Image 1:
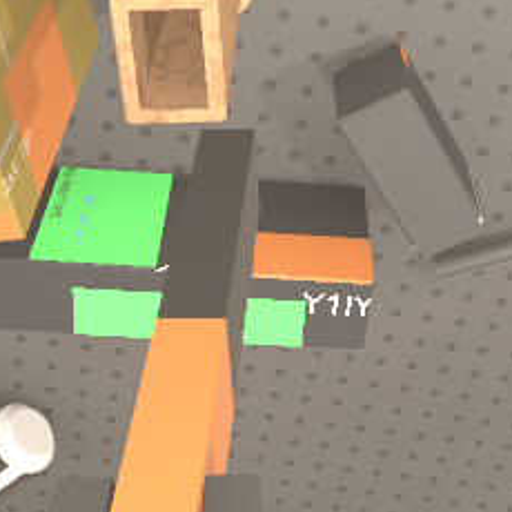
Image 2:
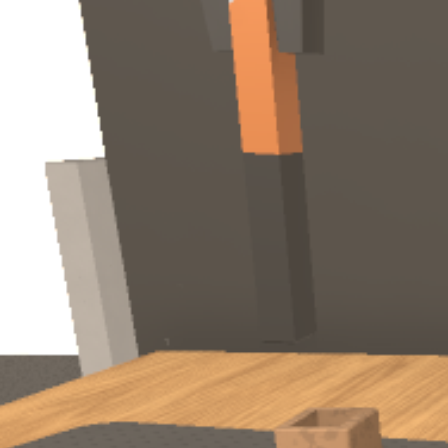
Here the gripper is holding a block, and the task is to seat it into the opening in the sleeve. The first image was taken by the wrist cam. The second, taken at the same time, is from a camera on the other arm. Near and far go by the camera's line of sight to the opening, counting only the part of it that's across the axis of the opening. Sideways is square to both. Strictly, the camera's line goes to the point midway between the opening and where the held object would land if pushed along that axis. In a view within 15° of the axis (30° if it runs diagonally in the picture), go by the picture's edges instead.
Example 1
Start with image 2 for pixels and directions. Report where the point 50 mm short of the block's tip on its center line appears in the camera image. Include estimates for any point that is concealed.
(269, 105)

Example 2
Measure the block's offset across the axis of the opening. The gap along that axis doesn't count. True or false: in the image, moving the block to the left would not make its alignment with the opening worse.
False

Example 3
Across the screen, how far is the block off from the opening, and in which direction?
5.9 mm to the left

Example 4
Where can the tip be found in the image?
(289, 338)

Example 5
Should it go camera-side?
Yes.

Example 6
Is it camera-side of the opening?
No.

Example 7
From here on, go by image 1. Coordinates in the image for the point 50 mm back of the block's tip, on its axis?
(184, 430)

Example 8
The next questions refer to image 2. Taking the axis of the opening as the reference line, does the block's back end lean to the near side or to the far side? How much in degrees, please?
near side, 0.9°

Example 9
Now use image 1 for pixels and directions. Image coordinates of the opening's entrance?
(169, 61)

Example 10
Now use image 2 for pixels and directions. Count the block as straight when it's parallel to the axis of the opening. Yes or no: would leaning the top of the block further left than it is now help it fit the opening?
yes

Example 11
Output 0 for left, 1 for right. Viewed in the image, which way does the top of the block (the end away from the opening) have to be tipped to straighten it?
0

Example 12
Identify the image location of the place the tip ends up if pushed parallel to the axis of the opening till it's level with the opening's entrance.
(298, 408)

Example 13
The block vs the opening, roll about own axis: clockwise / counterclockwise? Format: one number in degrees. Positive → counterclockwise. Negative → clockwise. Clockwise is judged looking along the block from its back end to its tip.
0.0

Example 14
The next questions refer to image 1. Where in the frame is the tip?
(231, 168)

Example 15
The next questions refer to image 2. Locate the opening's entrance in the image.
(327, 417)

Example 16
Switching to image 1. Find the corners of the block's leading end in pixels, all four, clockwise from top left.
(206, 130), (251, 130), (255, 204), (212, 204)

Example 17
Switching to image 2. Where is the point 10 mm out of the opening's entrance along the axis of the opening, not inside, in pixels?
(322, 373)

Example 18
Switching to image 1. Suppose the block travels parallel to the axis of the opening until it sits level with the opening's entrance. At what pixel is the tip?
(237, 112)

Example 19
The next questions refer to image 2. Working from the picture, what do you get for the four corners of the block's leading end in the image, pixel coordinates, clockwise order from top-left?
(264, 342), (285, 333), (313, 334), (293, 344)

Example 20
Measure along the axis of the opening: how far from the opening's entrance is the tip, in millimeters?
16.1 mm
